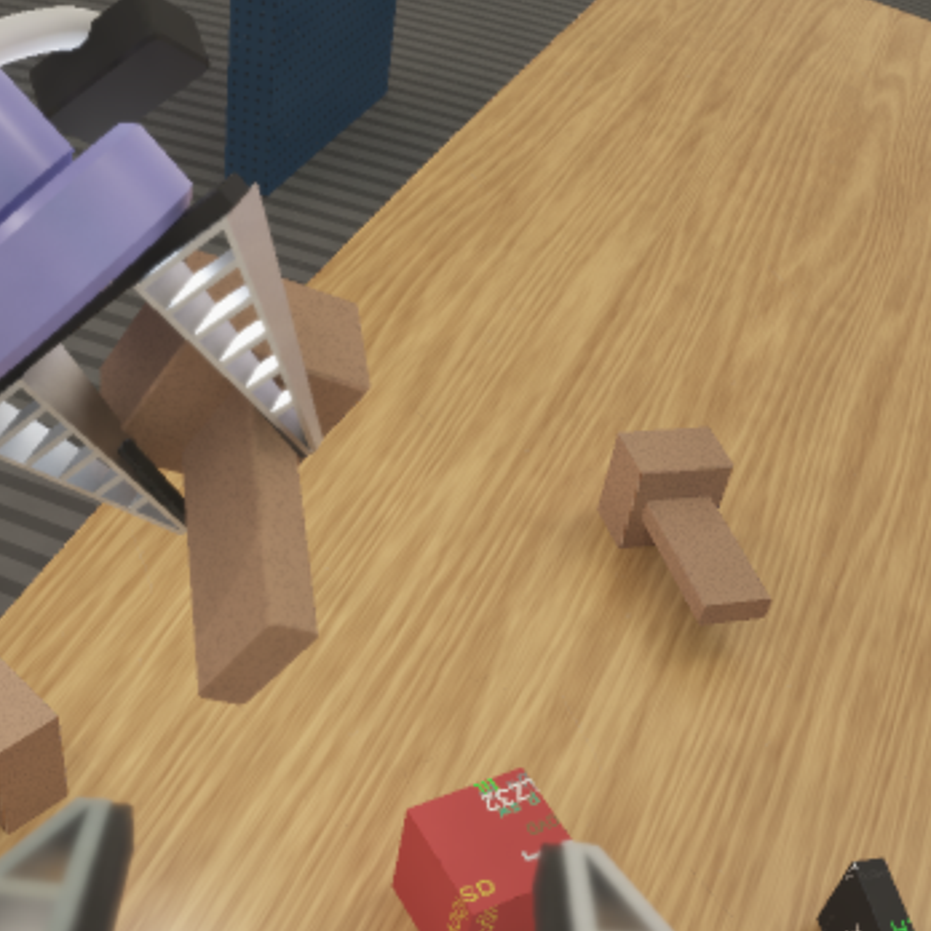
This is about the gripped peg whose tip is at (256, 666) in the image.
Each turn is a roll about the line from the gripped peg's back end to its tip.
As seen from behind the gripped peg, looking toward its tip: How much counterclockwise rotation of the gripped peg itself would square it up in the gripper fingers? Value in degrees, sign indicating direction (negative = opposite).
16
